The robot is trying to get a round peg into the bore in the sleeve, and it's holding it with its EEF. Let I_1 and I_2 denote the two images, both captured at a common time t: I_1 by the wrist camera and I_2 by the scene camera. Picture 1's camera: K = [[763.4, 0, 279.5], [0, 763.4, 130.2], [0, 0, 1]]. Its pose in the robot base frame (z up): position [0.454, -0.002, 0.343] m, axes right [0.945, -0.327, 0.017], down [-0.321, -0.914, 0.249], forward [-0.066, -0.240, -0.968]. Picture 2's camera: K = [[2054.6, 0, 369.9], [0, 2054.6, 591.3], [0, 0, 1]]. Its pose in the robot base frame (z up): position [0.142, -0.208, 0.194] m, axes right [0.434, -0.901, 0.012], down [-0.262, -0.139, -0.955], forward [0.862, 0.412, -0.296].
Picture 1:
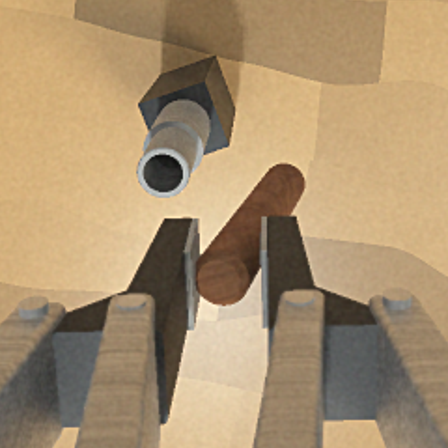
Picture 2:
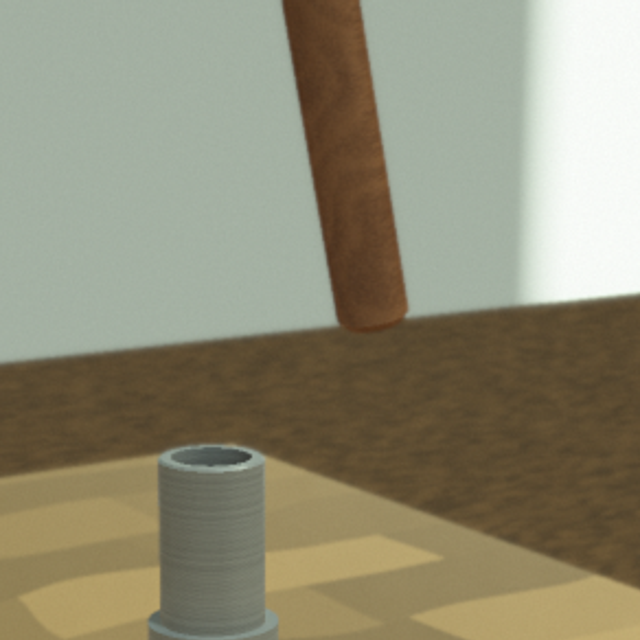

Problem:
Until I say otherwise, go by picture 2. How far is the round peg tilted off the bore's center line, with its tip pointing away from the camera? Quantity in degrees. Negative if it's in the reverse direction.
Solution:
7.3
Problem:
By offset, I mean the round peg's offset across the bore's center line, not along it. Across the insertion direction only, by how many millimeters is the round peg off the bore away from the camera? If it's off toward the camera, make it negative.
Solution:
+26.6 mm
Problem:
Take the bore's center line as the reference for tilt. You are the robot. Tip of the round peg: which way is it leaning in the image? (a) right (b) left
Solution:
a
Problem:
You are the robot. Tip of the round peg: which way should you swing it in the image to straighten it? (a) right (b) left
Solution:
b
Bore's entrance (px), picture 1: (163, 173)
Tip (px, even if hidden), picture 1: (285, 181)
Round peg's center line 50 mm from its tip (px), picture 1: (242, 245)
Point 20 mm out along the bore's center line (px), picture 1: (153, 195)
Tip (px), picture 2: (374, 323)
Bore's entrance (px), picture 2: (211, 456)
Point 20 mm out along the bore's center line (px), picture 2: (209, 323)
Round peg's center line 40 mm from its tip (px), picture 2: (332, 73)
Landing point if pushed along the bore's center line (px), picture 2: (373, 418)
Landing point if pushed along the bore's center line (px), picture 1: (284, 165)
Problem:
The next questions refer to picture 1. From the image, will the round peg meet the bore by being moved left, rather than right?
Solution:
Yes
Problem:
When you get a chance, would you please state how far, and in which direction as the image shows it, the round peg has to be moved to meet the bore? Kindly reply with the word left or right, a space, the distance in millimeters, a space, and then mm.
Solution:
left 35.5 mm
